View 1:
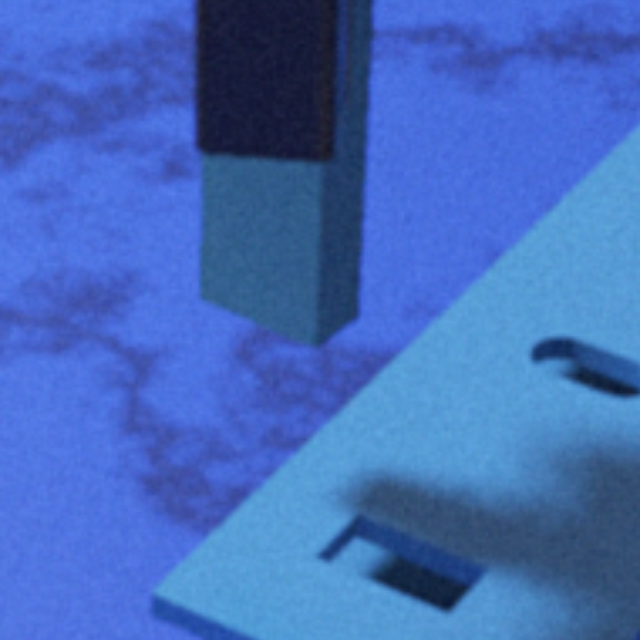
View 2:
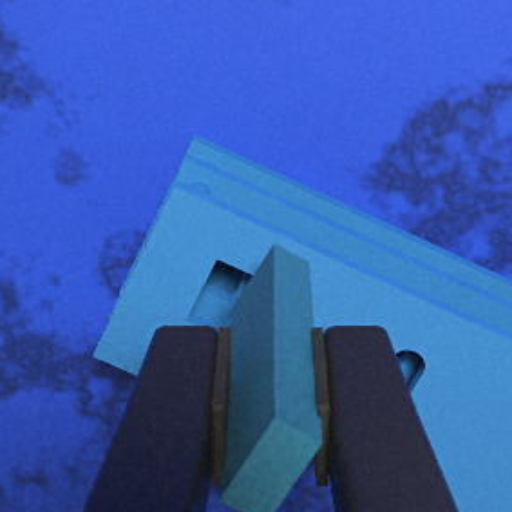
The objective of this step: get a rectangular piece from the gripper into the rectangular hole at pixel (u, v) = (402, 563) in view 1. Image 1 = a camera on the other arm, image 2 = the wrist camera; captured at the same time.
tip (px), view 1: (279, 309)
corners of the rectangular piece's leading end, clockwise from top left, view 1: (199, 300), (244, 271), (359, 318), (315, 349)
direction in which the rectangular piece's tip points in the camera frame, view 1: [0.01, 0.77, 0.64]
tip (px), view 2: (270, 284)
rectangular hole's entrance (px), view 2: (220, 298)
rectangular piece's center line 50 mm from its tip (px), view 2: (270, 463)
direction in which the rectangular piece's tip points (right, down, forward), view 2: [-0.01, -0.28, 0.96]
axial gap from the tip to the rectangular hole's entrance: 20 mm
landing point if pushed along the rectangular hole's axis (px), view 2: (278, 233)
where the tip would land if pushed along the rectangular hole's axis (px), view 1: (270, 475)
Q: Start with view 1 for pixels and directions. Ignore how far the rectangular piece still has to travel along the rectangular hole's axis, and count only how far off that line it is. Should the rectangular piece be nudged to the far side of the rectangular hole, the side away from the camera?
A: No
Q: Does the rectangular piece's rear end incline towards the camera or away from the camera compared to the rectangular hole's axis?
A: away
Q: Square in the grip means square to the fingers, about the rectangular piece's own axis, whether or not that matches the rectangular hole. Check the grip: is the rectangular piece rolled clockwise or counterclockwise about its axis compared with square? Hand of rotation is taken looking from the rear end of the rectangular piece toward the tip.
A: clockwise
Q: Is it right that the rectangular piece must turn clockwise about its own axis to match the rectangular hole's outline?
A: no
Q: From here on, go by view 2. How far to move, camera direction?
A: 16 mm away from the camera.
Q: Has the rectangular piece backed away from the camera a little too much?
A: No
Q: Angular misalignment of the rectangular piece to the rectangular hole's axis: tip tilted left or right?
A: left
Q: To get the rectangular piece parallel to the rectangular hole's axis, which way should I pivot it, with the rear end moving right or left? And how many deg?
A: left, 4°
